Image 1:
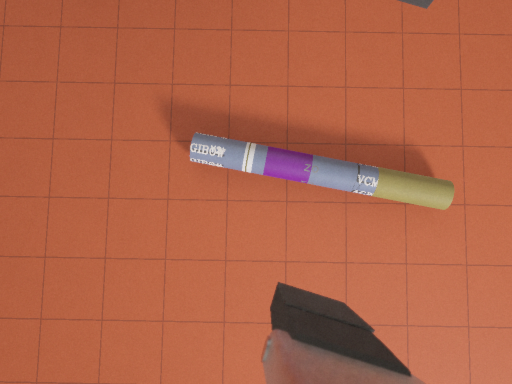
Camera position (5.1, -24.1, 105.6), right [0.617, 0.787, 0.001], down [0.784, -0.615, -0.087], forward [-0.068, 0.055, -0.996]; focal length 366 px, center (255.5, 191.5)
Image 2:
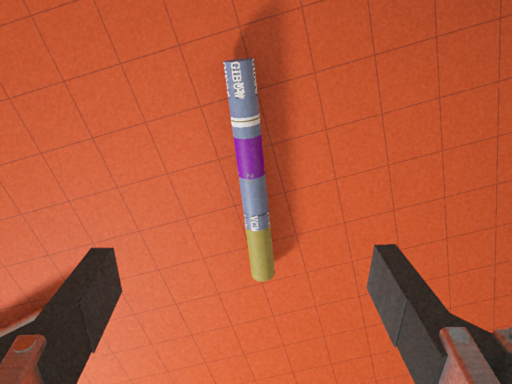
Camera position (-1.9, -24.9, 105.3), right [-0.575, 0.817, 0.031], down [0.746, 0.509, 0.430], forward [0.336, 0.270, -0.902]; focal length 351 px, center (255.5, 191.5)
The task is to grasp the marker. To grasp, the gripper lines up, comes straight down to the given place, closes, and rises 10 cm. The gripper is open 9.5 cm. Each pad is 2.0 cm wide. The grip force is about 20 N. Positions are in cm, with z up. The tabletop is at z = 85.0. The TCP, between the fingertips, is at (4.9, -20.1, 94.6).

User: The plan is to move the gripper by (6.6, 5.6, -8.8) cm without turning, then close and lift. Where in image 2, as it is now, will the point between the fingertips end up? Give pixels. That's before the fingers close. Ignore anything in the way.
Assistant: (257, 289)

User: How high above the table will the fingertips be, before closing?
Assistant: 0.8 cm

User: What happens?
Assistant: The fingers miss it, and close on air.
